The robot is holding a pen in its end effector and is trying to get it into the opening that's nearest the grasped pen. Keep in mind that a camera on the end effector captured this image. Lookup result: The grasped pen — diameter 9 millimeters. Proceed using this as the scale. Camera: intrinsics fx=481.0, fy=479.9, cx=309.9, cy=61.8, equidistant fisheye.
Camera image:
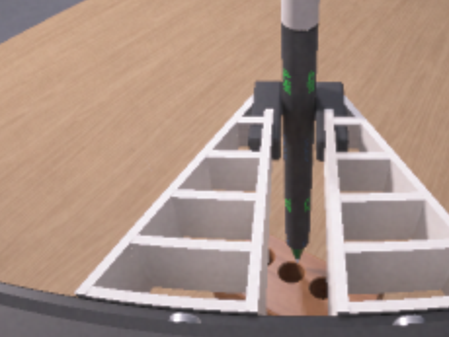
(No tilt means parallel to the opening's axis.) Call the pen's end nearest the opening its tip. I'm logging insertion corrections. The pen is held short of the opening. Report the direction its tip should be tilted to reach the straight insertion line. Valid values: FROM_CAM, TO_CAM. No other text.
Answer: TO_CAM

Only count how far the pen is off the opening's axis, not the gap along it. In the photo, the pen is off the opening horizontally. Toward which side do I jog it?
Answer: The left side

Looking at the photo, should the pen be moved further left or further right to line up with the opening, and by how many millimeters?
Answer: Further left, 2 mm

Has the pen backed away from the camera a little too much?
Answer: Yes
